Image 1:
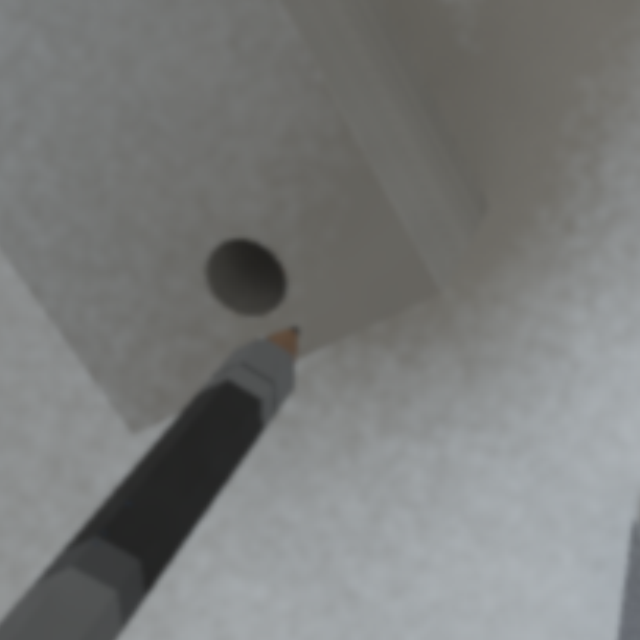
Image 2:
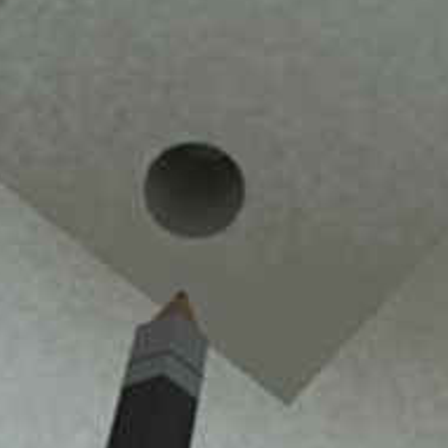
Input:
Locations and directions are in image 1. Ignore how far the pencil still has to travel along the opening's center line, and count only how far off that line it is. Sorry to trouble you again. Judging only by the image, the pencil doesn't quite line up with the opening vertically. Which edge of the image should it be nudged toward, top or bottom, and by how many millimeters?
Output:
Top, 4.6 mm
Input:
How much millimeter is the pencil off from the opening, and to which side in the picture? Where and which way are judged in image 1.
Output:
7.3 mm to the right
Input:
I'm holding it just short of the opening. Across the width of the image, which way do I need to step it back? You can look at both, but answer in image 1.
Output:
To the left.
